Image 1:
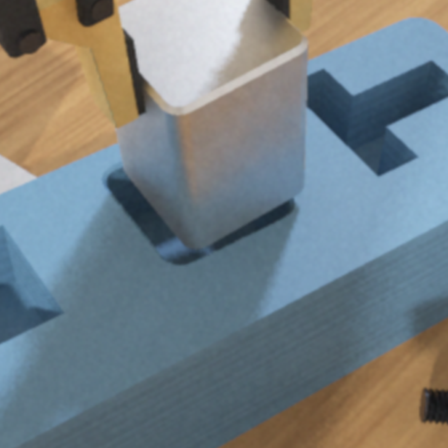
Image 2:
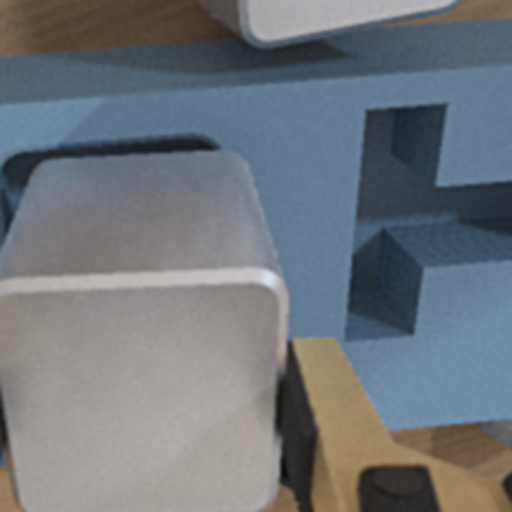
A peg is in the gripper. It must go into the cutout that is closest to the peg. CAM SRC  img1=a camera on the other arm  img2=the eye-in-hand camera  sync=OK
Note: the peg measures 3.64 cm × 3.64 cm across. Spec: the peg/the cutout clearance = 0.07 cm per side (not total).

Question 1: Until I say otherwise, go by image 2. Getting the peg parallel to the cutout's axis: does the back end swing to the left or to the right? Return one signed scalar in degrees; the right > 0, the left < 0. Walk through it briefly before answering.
Leading end at [143, 258]
50 mm back along its center line: [138, 412]
If it were straight, that would be at [180, 400]
The difference has a component of 43.4 px to the left
At about 7.96 px/mm, that's 43.4 / 7.96 = 5.5 mm
Its back end leans asin(5.5 / 50) = 6° that way, so its leading end points to the right
So: 6

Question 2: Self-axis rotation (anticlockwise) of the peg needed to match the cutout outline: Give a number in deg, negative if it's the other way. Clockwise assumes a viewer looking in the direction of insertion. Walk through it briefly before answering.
Across its leading end, its midline runs from [47, 262] to [240, 253]
Matched to the cutout, that would run from [47, 262] to [240, 253]
So it's rolled about 0°
So: 0

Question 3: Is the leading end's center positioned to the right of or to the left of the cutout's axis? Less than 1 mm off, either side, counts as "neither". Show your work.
Leading end at [143, 258], cutout at [115, 255]
Gap along the axis ≈ 2.3 mm
Pushed straight in, it lands at [142, 253]
Its miss has a component of 26.5 px to the right
Scale that way ≈ 5.63 px/mm
Offset = 26.5 / 5.63 = 4.7 mm
So: Right
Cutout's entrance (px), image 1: [197, 190]
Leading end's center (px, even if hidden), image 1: [213, 177]
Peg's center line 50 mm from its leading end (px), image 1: [199, 30]
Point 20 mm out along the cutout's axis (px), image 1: [197, 134]
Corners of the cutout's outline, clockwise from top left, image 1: [98, 174], [218, 121], [298, 207], [174, 268]
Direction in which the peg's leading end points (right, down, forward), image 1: [0.07, 0.52, 0.85]
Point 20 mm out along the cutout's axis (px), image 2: [123, 300]
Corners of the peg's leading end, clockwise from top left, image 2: [35, 165], [242, 154], [238, 340], [57, 347]
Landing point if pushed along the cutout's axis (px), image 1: [213, 183]
